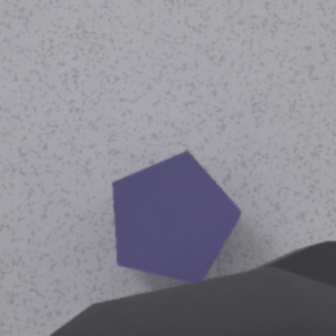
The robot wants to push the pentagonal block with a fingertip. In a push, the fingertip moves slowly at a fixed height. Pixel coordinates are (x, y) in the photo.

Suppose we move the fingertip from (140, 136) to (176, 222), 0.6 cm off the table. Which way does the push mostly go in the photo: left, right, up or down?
down

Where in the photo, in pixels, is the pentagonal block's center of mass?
(175, 221)

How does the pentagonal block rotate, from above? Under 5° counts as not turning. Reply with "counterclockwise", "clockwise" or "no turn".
no turn
